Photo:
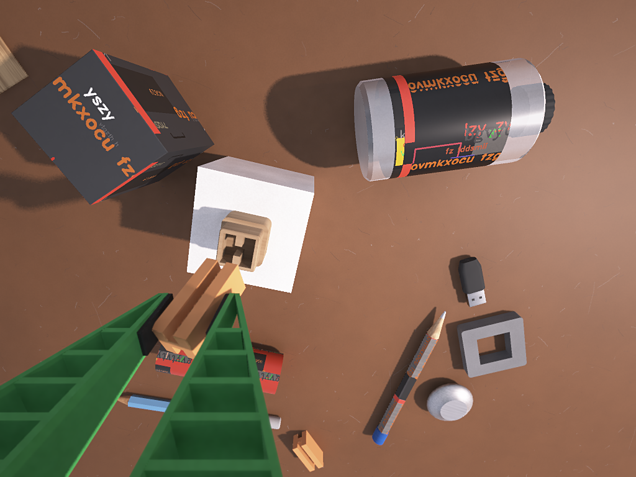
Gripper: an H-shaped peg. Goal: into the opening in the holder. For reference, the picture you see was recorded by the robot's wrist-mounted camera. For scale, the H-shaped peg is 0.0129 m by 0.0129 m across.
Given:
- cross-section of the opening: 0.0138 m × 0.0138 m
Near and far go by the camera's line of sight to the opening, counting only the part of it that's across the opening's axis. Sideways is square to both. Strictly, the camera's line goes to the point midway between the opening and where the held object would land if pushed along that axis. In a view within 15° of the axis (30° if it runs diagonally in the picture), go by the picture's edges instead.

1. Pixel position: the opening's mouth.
(237, 251)
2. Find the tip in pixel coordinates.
(226, 272)
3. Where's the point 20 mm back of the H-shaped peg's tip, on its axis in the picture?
(195, 316)
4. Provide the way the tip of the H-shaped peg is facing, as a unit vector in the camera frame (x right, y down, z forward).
[0.32, -0.66, 0.68]
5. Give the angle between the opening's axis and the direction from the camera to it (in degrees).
26
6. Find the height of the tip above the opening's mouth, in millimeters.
18.5
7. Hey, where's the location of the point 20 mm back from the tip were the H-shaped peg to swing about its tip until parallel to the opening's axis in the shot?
(210, 300)
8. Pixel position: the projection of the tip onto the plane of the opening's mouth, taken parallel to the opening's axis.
(238, 253)
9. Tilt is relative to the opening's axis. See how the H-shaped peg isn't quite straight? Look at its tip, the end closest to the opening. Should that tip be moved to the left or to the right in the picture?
Left
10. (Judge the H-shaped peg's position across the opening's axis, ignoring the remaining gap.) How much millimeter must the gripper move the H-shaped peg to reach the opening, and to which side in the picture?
0.9 mm to the left
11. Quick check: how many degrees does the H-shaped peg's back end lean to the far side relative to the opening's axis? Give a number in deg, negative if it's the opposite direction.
30
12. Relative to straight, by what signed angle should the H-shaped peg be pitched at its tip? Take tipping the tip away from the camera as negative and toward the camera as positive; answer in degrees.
-30°
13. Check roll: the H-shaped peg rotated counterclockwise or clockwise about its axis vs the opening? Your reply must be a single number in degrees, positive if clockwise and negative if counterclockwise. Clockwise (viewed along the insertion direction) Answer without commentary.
-13
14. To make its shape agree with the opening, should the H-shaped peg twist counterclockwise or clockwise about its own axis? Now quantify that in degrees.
13° clockwise
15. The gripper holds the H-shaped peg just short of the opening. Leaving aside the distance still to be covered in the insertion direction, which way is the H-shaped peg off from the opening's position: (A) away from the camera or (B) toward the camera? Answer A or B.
A
